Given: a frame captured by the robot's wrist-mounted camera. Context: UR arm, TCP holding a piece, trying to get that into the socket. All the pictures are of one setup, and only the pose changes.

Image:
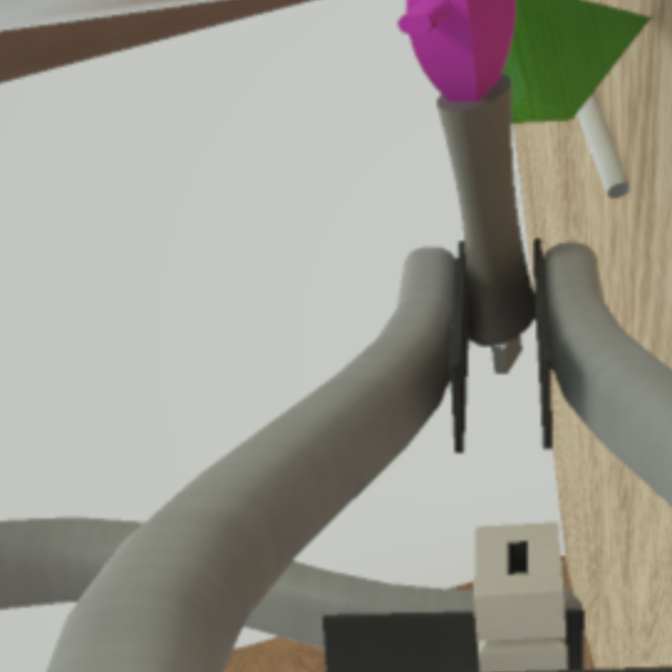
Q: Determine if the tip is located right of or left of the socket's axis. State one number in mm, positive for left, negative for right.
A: -0.6
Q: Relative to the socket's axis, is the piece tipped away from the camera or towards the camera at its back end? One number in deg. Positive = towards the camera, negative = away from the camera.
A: +1

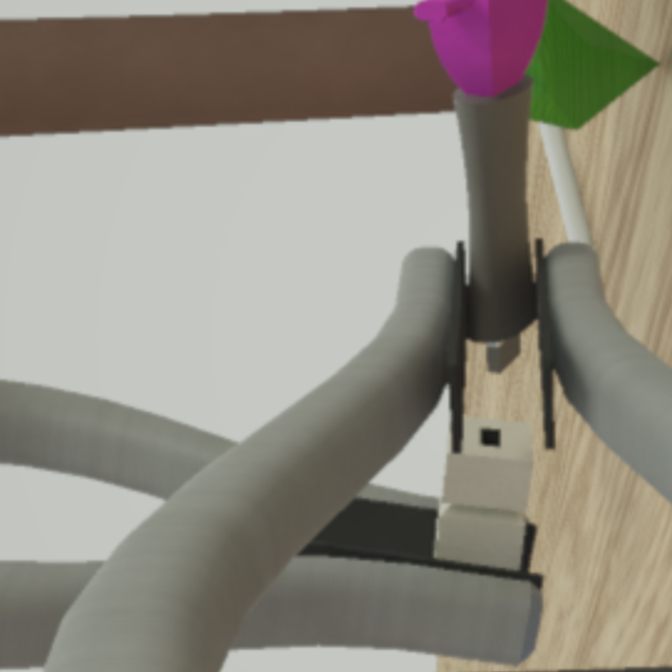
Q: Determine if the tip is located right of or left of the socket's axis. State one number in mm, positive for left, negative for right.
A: -0.6
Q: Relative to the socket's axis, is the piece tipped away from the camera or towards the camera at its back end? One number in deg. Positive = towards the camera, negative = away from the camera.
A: +10

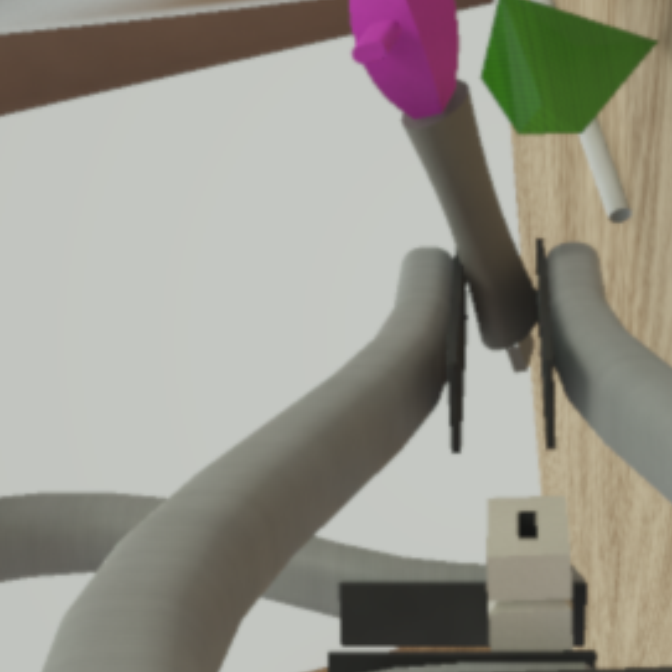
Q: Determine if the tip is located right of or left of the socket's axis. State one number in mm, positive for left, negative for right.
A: -0.4
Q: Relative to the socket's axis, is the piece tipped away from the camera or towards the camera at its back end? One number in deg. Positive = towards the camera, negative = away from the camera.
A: +6

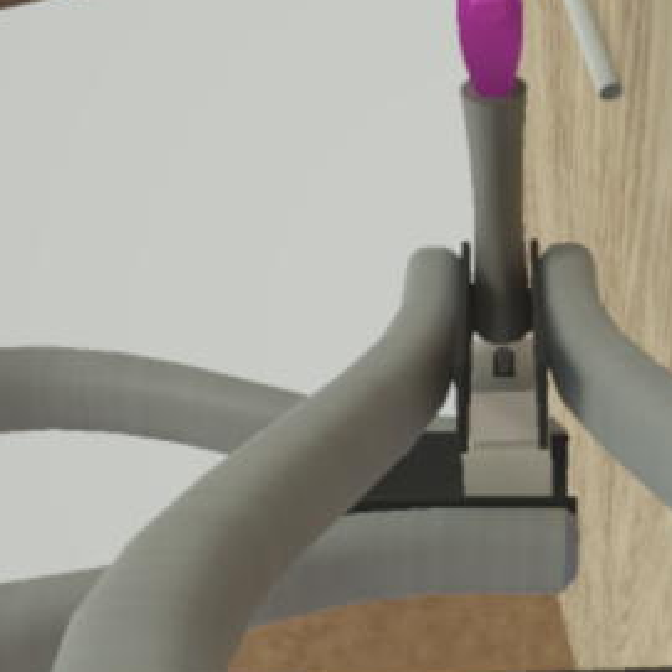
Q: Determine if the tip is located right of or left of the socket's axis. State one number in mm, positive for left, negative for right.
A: 0.0
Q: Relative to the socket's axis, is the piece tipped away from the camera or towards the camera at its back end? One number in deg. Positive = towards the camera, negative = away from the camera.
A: 0

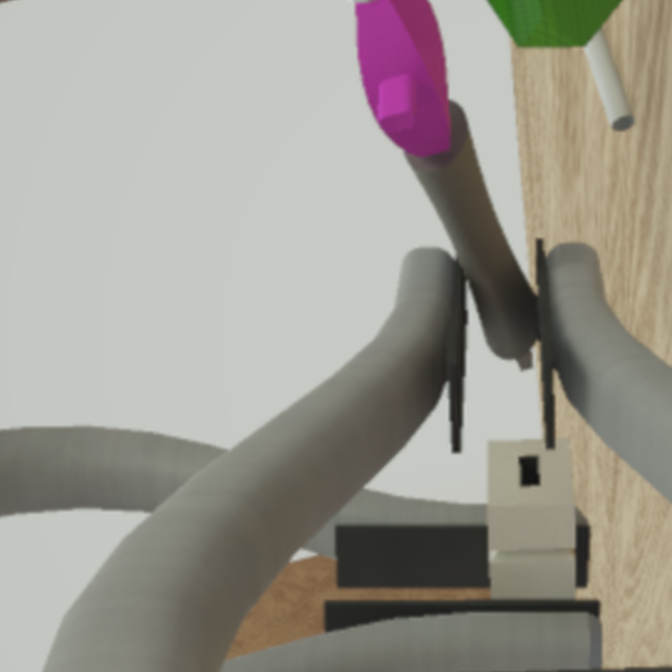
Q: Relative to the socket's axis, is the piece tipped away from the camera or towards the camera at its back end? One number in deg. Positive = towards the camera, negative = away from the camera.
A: +15
